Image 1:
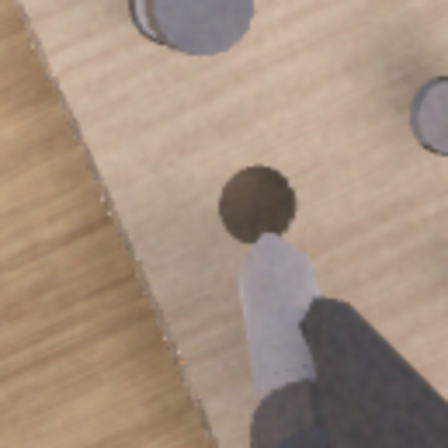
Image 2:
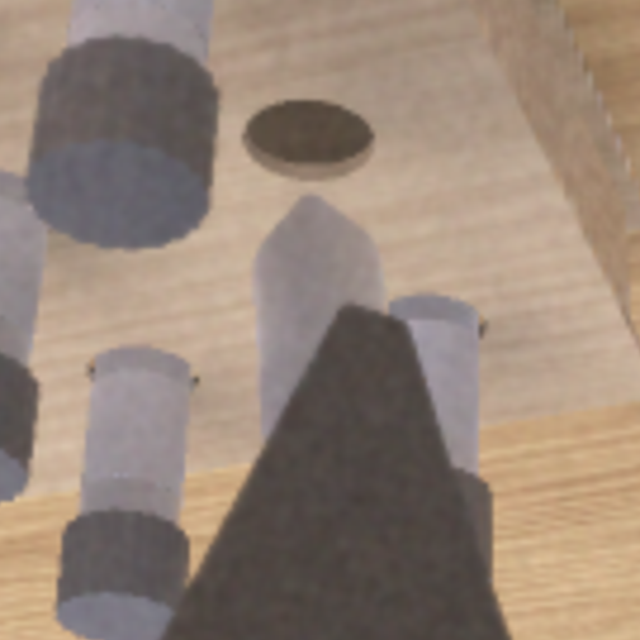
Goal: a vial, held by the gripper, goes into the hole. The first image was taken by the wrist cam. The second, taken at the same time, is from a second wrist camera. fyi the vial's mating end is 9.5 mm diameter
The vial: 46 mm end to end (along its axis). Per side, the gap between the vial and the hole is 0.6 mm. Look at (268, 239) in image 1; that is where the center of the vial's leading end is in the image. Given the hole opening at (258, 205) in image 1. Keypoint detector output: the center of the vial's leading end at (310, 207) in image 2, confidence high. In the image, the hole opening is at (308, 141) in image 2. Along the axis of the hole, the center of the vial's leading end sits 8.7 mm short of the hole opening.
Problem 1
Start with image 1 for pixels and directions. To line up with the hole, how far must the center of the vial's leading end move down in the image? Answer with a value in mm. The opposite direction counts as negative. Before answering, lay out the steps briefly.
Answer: Tip at (268, 239), hole at (258, 205)
Gap along the axis ≈ 8.7 mm
Pushed straight in, it lands at (254, 229)
Its miss has a component of 24.1 px down in the image
Scale that way ≈ 7.5 px/mm
Offset = 24.1 / 7.5 = 3.2 mm
Answer: -3.2

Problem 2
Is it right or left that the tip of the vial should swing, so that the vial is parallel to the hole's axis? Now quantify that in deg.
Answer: Left, 4°

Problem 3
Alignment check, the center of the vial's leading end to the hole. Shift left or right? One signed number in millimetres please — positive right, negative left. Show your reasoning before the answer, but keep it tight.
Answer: Tip at (268, 239), hole at (258, 205)
Gap along the axis ≈ 8.7 mm
Pushed straight in, it lands at (254, 229)
Its miss has a component of 2.8 px left
Scale that way ≈ 7.27 px/mm
Offset = 2.8 / 7.27 = 0.4 mm
Answer: 0.4

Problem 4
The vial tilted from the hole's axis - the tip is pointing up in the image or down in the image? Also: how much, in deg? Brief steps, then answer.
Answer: Tip at (268, 239)
30 mm back along its center line: (296, 382)
If it were straight, that would be at (328, 283)
The difference has a component of 104.2 px down in the image
At about 9.01 px/mm, that's 104.2 / 9.01 = 11.6 mm
Its rear end leans asin(11.6 / 30) = 23° that way, so its tip points up in the image
Answer: Up, 23°
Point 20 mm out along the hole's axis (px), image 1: (293, 227)
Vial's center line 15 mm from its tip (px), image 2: (322, 320)
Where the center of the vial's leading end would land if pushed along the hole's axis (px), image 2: (316, 117)
